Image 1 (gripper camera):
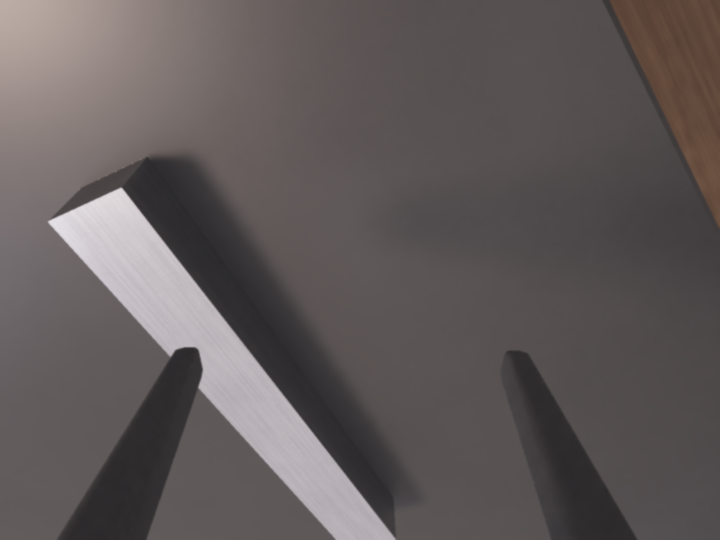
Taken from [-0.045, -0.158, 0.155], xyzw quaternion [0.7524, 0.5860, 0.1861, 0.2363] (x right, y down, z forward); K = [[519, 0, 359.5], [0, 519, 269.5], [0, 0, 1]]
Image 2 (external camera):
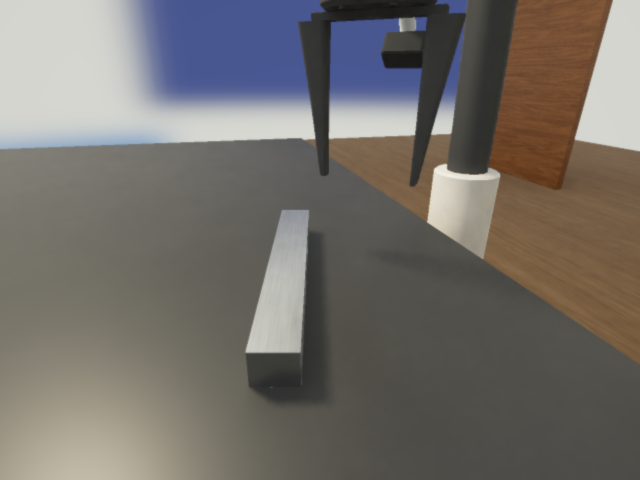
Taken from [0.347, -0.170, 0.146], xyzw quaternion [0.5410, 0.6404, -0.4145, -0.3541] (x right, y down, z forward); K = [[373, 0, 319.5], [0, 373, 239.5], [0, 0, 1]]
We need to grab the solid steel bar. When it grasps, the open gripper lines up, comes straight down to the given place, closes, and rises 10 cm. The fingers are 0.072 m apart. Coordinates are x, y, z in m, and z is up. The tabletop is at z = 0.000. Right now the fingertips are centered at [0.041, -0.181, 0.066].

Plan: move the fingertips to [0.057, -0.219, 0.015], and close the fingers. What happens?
A finger hits the solid steel bar on the way in.
